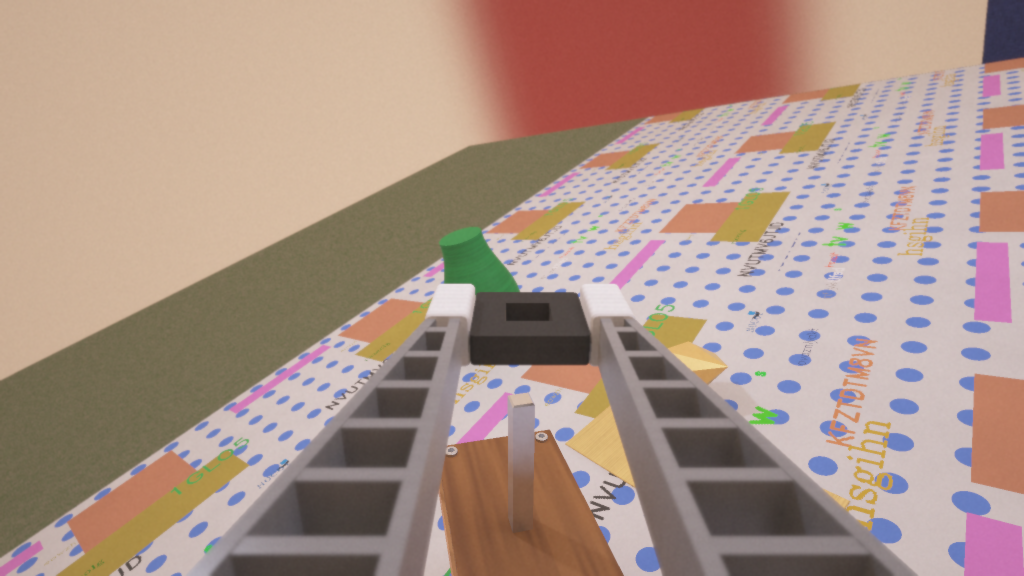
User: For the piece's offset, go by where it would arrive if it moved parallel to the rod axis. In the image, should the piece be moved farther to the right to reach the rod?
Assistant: No
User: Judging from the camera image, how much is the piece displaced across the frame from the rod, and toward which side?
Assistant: 2 mm toward the right
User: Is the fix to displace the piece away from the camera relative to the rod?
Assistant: Yes
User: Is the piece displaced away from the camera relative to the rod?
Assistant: No
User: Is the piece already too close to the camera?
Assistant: Yes
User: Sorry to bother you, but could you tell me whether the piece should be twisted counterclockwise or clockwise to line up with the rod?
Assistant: Counterclockwise
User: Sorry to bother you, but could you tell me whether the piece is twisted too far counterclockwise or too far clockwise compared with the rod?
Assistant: Clockwise
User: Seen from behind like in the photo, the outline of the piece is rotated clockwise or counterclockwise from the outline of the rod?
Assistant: clockwise
